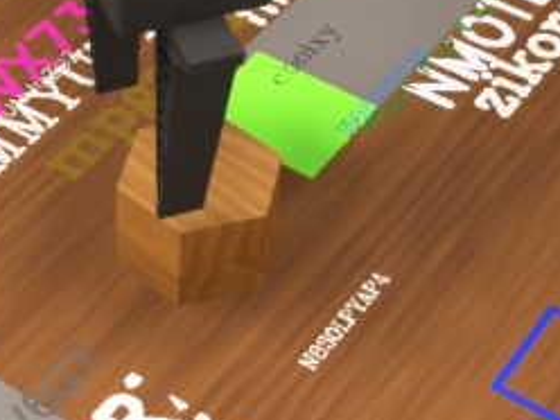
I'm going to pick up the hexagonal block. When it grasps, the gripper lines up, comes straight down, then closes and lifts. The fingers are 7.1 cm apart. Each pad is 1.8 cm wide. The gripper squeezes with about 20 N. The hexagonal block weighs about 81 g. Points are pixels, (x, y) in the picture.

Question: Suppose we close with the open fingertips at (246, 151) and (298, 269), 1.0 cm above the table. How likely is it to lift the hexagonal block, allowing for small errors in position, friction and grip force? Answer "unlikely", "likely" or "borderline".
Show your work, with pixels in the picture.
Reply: Way in: clear.
The fingers overlap it by 3.3 cm from their tips.
They meet a corner or a slope.
That's too steep for friction to hold.
Answer: unlikely
